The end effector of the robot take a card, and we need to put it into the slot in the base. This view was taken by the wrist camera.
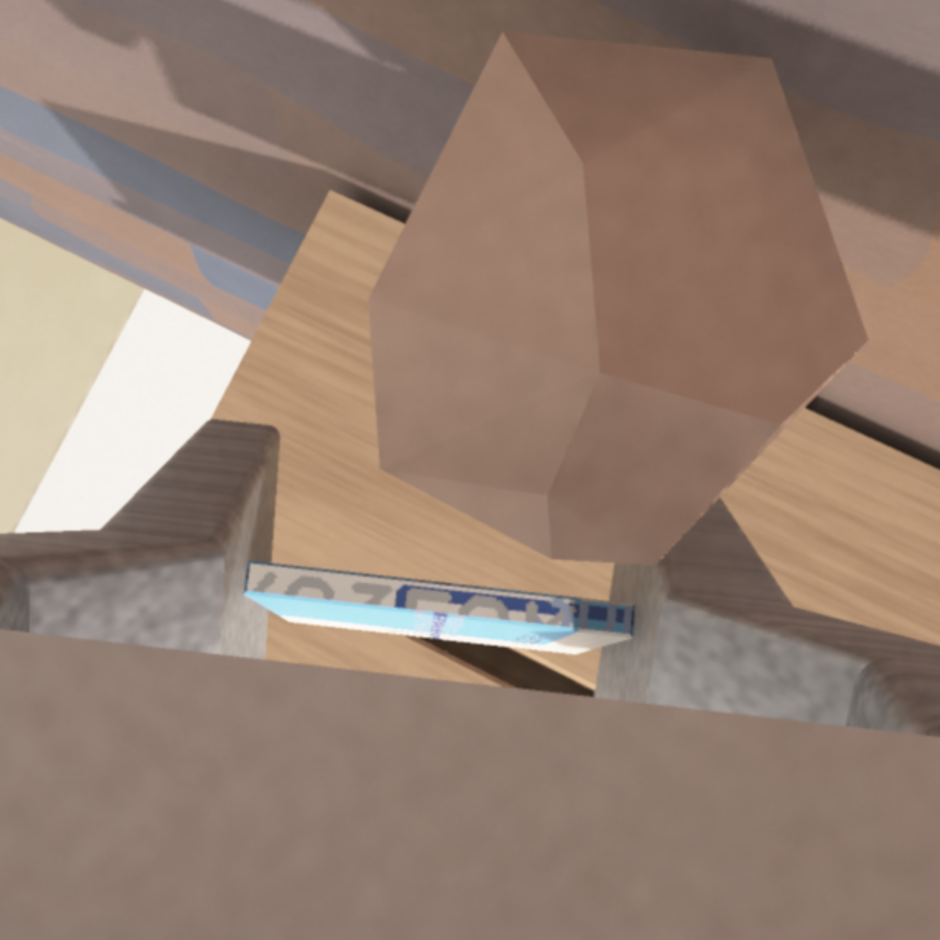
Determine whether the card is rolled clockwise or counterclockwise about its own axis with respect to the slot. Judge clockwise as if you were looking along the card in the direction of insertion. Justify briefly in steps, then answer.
Across its leading end, its midline runs from (291, 609) to (576, 641)
Matched to the slot, that would run from (306, 560) to (562, 691)
So it's rolled about 20° counterclockwise
=> Counterclockwise
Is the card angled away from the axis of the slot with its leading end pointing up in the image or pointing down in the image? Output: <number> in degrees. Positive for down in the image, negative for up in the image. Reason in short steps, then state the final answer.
Leading end at (433, 625)
30 mm back along its center line: (438, 600)
If it were straight, that would be at (404, 608)
The difference has a component of 7.5 px up in the image
At about 16.02 px/mm, that's 7.5 / 16.02 = 0.5 mm
Its back end leans asin(0.5 / 30) = 1° that way, so its leading end points down in the image
=> 1
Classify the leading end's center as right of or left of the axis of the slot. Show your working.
Leading end at (433, 625), slot at (504, 663)
Gap along the axis ≈ 20.5 mm
Pushed straight in, it lands at (445, 632)
Its miss has a component of 58.1 px left
Scale that way ≈ 10.26 px/mm
Offset = 58.1 / 10.26 = 5.7 mm
=> Left
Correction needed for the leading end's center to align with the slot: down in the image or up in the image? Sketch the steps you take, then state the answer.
Leading end at (433, 625), slot at (504, 663)
Gap along the axis ≈ 20.5 mm
Pushed straight in, it lands at (445, 632)
Its miss has a component of 30.9 px up in the image
Scale that way ≈ 10.36 px/mm
Offset = 30.9 / 10.36 = 3.0 mm
=> Down
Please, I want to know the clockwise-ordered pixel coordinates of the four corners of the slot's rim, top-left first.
(396, 590), (629, 707), (615, 738), (382, 619)
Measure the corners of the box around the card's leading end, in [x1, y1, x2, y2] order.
[289, 596, 577, 654]
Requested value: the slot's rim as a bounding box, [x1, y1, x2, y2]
[382, 590, 629, 738]
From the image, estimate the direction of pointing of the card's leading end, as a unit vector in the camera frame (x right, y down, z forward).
[0.02, 0.18, 0.98]
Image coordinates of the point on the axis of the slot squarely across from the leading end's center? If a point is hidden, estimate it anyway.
(501, 661)
